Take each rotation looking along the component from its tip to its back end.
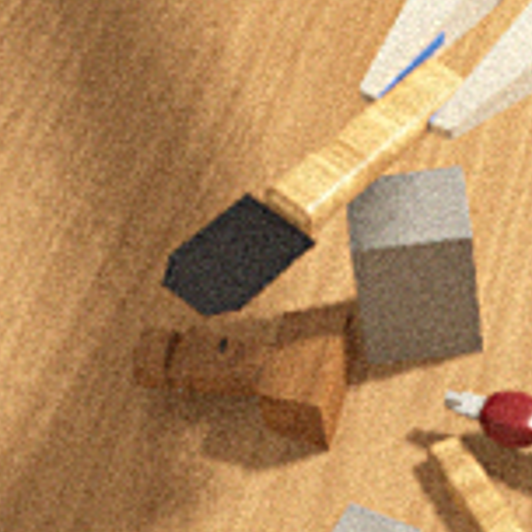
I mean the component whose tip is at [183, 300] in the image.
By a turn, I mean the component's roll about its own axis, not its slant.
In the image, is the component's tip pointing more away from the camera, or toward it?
Toward
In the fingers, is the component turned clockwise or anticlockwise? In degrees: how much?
Clockwise, 11°
